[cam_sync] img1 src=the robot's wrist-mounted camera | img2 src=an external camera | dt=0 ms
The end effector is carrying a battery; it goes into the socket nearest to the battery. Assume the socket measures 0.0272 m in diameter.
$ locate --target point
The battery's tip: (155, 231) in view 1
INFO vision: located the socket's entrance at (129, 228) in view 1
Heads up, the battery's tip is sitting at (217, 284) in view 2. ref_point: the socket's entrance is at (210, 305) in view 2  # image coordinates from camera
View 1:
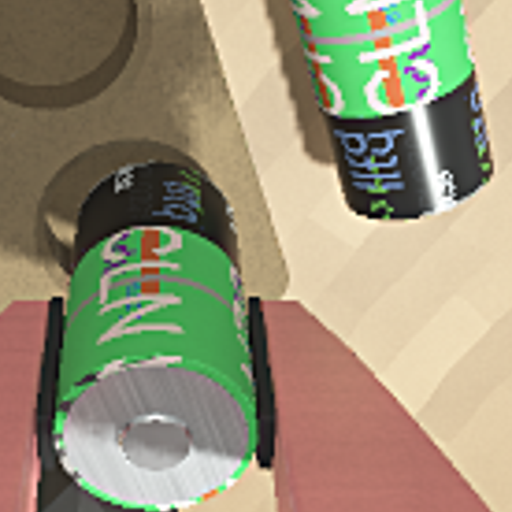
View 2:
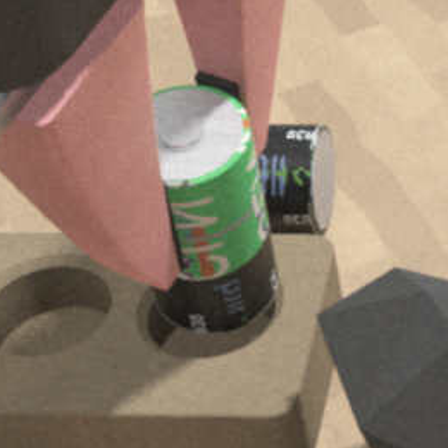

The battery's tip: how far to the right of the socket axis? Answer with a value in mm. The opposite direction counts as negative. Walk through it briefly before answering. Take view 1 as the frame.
Tip at (155, 231), socket at (129, 228)
Gap along the axis ≈ 2.3 mm
Pushed straight in, it lands at (153, 226)
Its miss has a component of 24.0 px to the right
Scale that way ≈ 6.09 px/mm
Offset = 24.0 / 6.09 = 3.9 mm
Answer: 3.9

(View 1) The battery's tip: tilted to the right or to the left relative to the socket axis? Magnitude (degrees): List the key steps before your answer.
Tip at (155, 231)
50 mm back along its center line: (155, 438)
If it were straight, that would be at (211, 398)
The difference has a component of 65.6 px to the left
At about 8.0 px/mm, that's 65.6 / 8.0 = 8.2 mm
Its tail end leans asin(8.2 / 50) = 9° that way, so its tip points to the right
Answer: Right, 9°

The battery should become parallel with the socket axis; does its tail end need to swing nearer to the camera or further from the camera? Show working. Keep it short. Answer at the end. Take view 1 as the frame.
Tip at (155, 231)
50 mm back along its center line: (155, 438)
If it were straight, that would be at (211, 398)
The difference has a component of 25.2 px further from the camera
At about 6.57 px/mm, that's 25.2 / 6.57 = 3.8 mm
Its tail end leans asin(3.8 / 50) = 4° that way, so its tip points nearer to the camera
Answer: Nearer
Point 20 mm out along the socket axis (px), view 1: (145, 284)
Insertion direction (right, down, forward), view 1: [-0.14, -0.46, 0.87]
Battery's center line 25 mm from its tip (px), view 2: (200, 212)
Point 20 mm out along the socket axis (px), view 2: (193, 236)
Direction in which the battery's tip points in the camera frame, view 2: [-0.03, 0.66, 0.75]
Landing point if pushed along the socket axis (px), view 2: (218, 292)
